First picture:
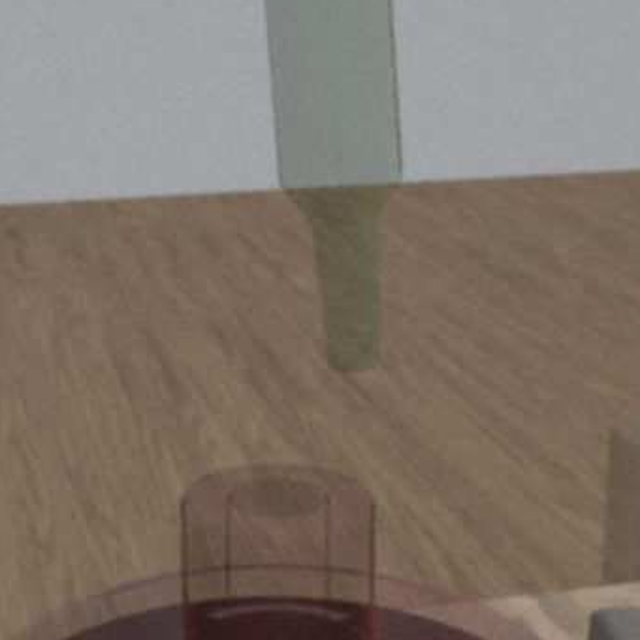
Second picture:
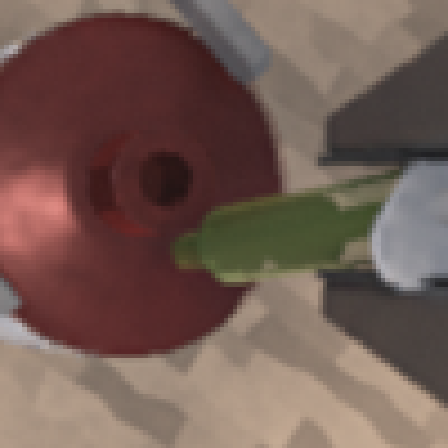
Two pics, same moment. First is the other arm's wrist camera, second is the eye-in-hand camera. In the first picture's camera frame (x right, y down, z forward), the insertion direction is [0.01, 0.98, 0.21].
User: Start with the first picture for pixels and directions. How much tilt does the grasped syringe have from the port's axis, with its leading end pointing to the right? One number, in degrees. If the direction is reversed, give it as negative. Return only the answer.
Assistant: 5
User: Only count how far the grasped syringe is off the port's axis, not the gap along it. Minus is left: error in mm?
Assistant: 5.7 mm
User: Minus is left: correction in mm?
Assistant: -5.7 mm
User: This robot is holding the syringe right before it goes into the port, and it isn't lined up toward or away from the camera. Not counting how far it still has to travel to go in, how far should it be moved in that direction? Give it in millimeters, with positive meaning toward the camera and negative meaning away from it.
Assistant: +7.6 mm
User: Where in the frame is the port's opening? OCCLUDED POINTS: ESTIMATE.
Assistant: (277, 497)
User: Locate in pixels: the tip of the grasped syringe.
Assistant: (354, 364)
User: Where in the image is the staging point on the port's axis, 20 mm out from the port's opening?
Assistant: (277, 226)
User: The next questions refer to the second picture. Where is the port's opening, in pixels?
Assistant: (165, 179)
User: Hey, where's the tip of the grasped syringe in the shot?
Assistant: (186, 251)
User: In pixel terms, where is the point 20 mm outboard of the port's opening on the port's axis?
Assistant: (218, 171)
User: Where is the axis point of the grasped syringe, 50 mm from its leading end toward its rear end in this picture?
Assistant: (375, 220)
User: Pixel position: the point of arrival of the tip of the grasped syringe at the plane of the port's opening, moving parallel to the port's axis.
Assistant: (167, 252)
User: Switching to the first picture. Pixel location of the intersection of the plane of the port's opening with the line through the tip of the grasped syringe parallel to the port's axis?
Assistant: (353, 460)
